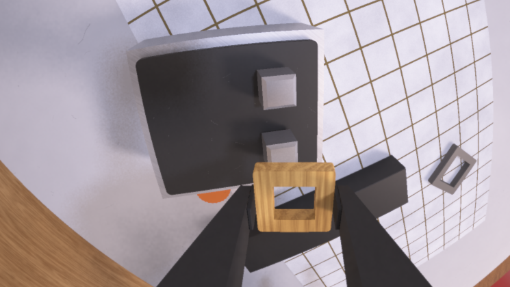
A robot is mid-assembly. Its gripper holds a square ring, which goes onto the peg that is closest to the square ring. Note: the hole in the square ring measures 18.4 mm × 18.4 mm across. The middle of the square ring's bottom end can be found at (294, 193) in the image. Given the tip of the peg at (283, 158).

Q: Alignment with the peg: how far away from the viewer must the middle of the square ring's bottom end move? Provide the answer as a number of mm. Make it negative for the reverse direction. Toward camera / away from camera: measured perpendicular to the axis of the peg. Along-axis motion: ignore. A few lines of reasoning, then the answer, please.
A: Leading end at (294, 193), peg at (283, 158)
Gap along the axis ≈ 37.3 mm
Pushed straight on, it lands at (276, 153)
Its miss has a component of 7.2 px toward the viewer
Scale that way ≈ 1.5 px/mm
Offset = 7.2 / 1.5 = 4.8 mm
=> 4.8
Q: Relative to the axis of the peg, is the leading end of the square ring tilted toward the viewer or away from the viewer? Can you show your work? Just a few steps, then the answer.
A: Leading end at (294, 193)
10 mm back along its center line: (294, 207)
If it were straight, that would be at (300, 207)
The difference has a component of 1.7 px toward the viewer
At about 1.71 px/mm, that's 1.7 / 1.71 = 1.0 mm
Its tail end leans asin(1.0 / 10) = 6° that way, so its leading end points away from the viewer
=> away
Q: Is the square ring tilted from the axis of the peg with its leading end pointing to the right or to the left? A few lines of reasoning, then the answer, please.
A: Leading end at (294, 193)
10 mm back along its center line: (294, 207)
If it were straight, that would be at (300, 207)
The difference has a component of 5.7 px to the left
At about 2.36 px/mm, that's 5.7 / 2.36 = 2.4 mm
Its tail end leans asin(2.4 / 10) = 14° that way, so its leading end points to the right
=> right
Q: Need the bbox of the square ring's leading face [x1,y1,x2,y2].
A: [254, 161, 333, 220]
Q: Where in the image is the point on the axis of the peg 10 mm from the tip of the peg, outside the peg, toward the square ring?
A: (287, 168)
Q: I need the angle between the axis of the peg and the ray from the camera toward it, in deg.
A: 33 degrees
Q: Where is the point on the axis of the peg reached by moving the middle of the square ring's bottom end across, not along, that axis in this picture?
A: (302, 198)
